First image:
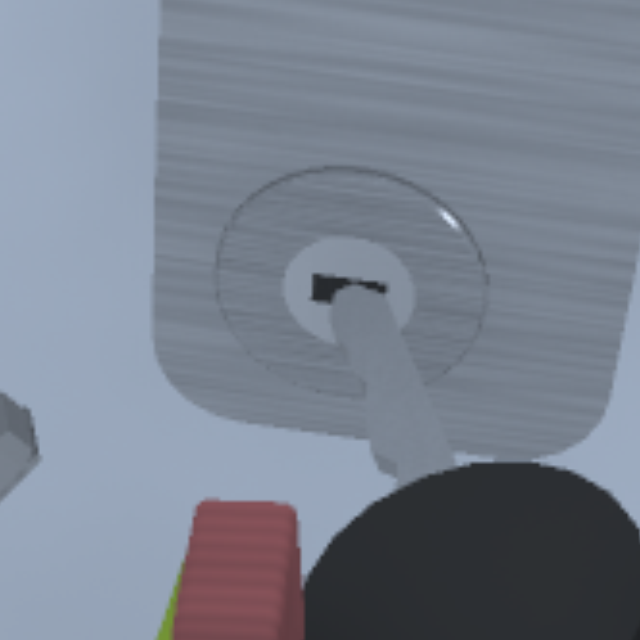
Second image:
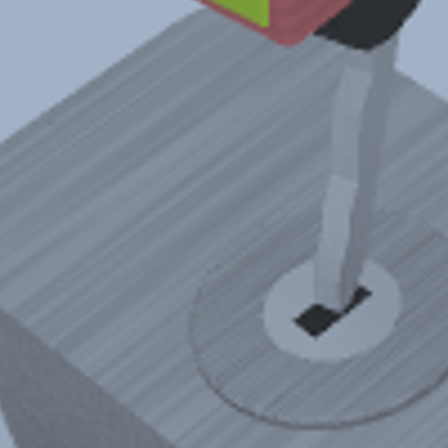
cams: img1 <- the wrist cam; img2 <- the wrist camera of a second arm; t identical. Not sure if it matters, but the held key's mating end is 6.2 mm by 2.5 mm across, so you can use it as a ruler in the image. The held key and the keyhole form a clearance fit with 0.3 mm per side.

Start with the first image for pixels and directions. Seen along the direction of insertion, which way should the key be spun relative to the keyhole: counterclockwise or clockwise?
It should be spun clockwise.
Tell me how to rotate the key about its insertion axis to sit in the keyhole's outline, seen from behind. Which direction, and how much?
Clockwise, 21 degrees
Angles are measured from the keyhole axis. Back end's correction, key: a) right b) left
b
